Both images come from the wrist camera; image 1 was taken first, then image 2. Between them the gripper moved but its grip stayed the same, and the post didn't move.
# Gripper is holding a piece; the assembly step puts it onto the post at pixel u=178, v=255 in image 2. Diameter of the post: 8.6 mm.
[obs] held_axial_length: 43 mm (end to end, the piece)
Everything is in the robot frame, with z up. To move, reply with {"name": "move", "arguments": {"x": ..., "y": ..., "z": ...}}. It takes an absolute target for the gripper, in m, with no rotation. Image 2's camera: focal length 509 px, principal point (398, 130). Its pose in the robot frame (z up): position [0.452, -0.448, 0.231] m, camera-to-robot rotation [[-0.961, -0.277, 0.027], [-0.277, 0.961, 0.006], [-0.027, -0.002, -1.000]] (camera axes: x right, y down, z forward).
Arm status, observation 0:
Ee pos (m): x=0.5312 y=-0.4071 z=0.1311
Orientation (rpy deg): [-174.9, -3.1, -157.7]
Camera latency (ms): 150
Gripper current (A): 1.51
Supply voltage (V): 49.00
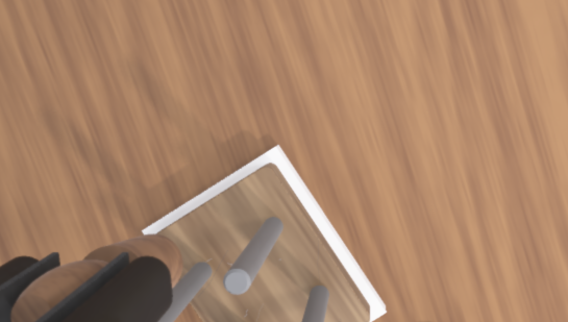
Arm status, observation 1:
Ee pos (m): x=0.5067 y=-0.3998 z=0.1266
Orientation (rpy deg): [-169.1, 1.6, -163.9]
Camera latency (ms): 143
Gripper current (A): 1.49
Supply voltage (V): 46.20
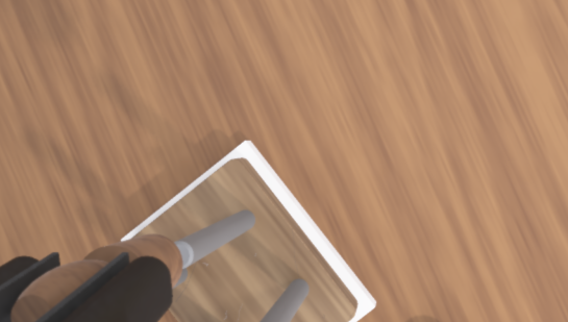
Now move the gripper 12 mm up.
{"name": "move", "arguments": {"x": 0.5067, "y": -0.3998, "z": 0.1386}}
